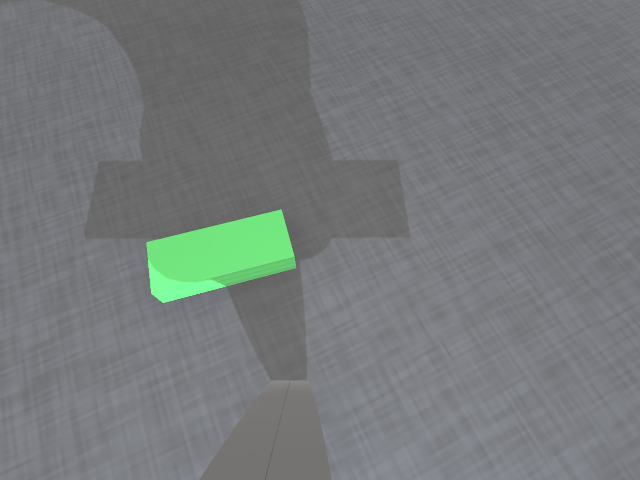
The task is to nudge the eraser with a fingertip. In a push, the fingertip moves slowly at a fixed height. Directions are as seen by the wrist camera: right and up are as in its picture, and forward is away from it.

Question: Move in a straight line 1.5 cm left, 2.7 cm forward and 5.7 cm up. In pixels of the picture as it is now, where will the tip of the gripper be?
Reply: (259, 220)

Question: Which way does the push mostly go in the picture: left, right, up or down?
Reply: up

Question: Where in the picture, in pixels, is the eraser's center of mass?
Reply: (223, 255)

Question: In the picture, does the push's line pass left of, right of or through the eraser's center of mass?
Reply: Right of it

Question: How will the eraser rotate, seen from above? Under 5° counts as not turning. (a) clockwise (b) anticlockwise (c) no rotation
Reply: b

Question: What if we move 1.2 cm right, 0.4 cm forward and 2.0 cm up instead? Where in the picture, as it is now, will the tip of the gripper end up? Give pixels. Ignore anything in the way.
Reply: (325, 324)

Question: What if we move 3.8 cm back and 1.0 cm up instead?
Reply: (278, 407)
